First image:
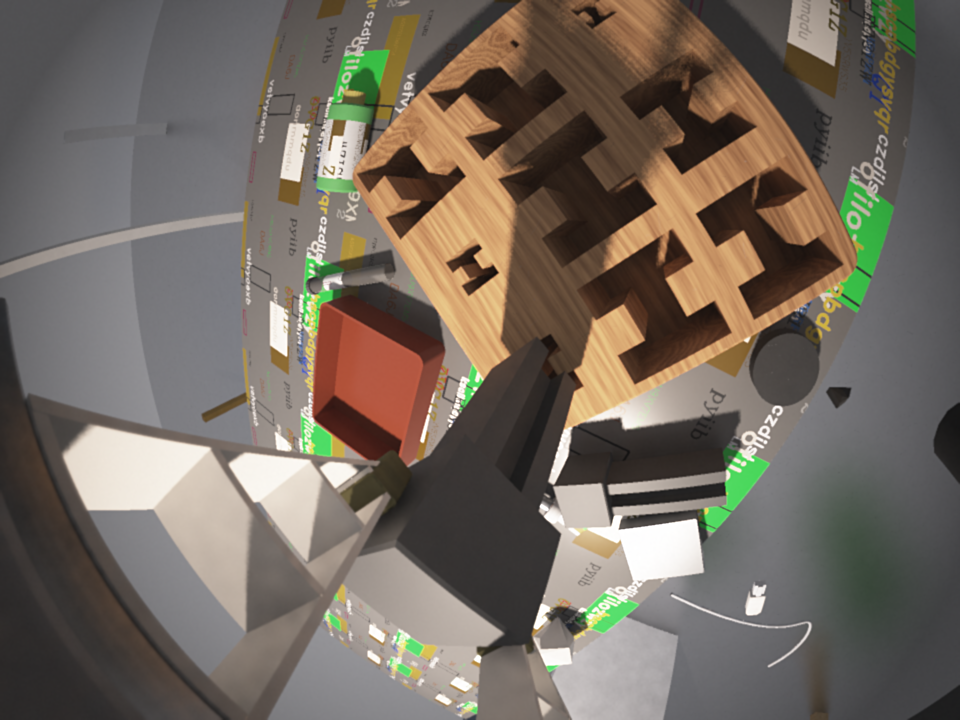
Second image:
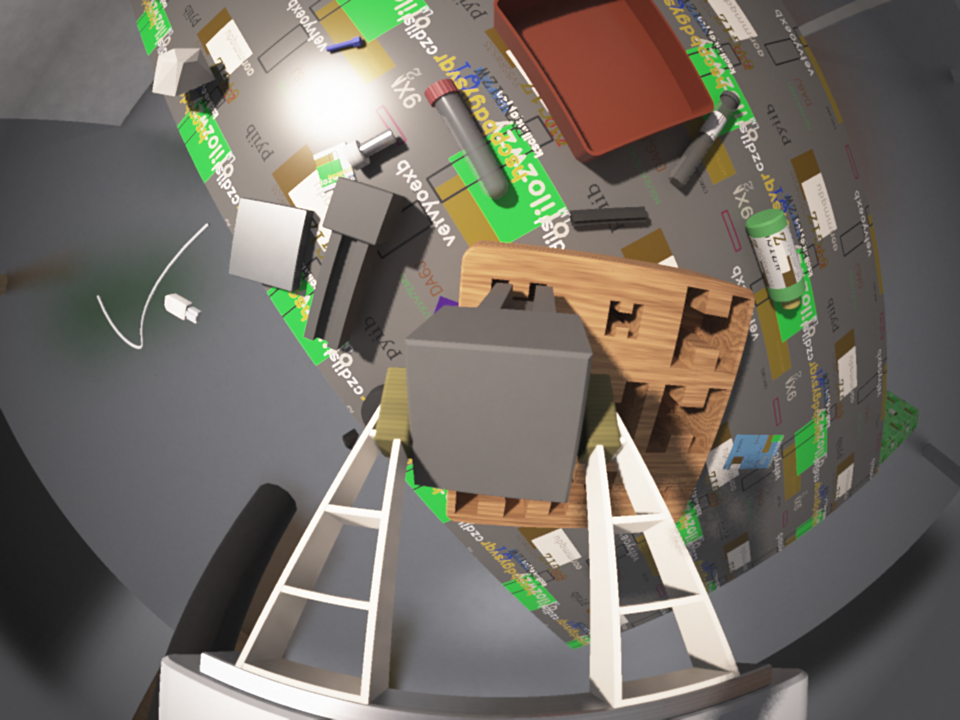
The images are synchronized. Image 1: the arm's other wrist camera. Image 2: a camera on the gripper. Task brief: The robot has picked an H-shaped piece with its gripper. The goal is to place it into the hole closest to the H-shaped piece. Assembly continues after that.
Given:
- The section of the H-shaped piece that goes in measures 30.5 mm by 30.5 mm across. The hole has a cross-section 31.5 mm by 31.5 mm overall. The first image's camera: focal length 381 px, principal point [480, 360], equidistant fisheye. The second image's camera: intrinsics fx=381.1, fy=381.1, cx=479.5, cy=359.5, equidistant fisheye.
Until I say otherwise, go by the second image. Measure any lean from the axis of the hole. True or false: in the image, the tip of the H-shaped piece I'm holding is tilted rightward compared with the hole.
True

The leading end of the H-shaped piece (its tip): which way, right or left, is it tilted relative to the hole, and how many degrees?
Right, 8°

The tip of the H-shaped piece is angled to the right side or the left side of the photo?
It is angled to the right side.

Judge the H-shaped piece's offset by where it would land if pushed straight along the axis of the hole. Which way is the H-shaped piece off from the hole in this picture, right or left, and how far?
Right, 3.0 mm

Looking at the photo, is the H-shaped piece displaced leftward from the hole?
No

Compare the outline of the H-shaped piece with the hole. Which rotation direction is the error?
Counterclockwise

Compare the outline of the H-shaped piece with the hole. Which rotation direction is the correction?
Clockwise

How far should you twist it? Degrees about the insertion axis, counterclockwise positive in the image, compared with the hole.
-3
